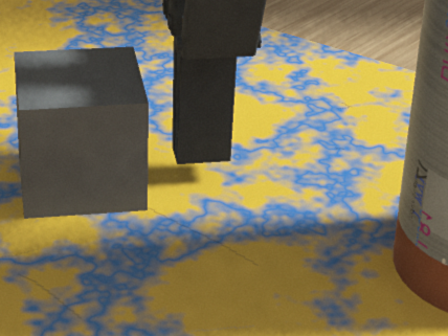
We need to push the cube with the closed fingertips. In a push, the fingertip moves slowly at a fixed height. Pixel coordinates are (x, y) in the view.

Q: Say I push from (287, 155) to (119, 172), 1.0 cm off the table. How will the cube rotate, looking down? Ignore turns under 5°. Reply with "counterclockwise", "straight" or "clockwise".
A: clockwise
